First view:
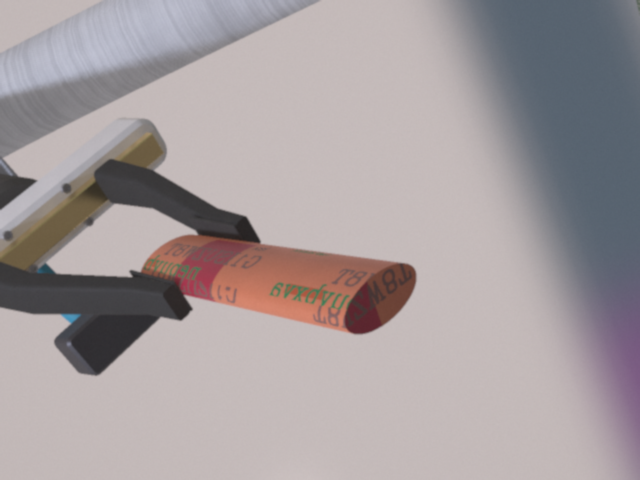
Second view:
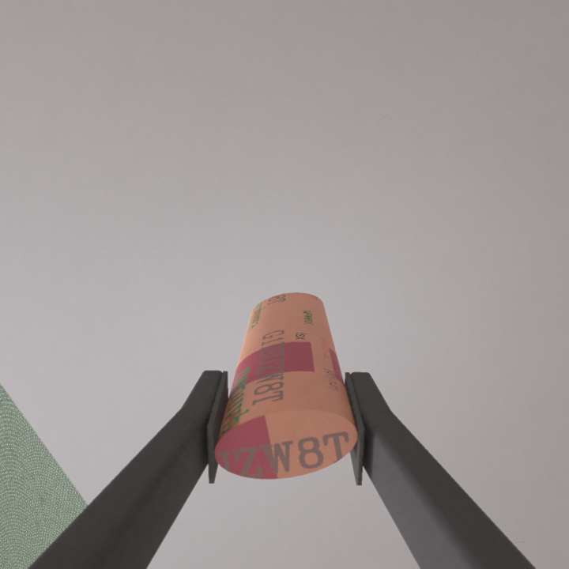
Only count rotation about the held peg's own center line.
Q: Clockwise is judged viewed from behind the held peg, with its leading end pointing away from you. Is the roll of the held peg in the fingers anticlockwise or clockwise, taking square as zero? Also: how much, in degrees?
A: anticlockwise, 11.1°
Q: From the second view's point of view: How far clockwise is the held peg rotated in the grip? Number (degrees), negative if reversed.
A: -11.1
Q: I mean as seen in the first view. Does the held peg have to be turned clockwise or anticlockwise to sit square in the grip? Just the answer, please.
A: anticlockwise
